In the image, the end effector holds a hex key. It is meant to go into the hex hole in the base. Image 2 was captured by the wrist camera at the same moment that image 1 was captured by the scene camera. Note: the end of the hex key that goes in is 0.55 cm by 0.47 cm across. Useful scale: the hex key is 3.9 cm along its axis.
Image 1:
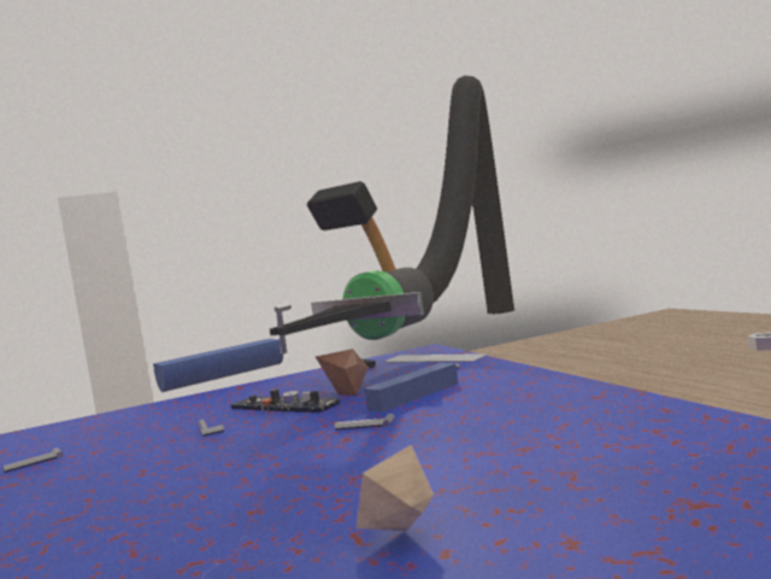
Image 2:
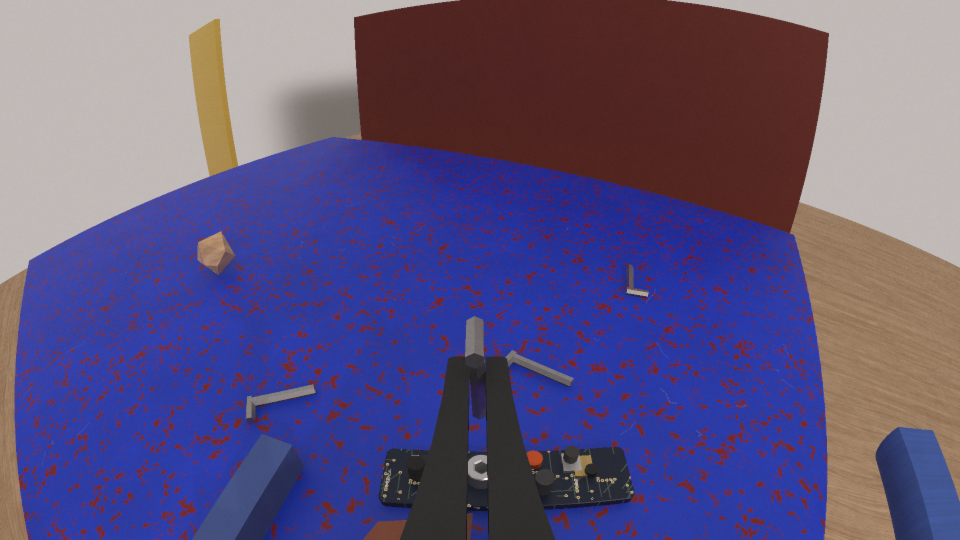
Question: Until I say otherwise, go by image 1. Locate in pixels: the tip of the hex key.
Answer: (284, 353)
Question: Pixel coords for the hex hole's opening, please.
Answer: (290, 393)
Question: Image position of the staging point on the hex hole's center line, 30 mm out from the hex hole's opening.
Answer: (284, 357)
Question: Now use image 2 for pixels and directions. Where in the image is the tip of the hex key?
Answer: (479, 413)
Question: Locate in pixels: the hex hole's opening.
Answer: (481, 466)
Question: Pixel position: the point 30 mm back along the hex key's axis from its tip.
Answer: (475, 347)
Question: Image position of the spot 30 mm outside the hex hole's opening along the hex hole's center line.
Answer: (482, 420)
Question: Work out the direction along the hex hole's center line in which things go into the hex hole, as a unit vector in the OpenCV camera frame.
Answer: [0.00, 0.86, 0.52]
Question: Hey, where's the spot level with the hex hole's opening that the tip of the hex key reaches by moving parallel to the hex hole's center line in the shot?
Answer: (479, 465)
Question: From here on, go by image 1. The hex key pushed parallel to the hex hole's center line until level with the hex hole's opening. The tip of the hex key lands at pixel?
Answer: (290, 393)
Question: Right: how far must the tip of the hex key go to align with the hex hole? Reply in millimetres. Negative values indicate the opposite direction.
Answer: 0
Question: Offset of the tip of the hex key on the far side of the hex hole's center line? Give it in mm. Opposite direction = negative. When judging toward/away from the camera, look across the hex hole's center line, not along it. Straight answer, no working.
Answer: -1
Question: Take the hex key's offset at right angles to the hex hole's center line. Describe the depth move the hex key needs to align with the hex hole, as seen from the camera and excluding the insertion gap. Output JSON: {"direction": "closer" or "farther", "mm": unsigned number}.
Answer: {"direction": "farther", "mm": 1}
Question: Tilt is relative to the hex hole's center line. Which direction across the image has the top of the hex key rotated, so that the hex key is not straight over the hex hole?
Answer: Right
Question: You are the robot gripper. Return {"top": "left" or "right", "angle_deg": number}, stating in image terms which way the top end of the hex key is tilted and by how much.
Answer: {"top": "right", "angle_deg": 2}
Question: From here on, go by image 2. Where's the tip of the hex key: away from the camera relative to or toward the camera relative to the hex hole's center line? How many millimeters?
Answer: Away, 1 mm
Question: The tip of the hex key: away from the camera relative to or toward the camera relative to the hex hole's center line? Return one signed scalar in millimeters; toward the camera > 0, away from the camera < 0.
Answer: -1
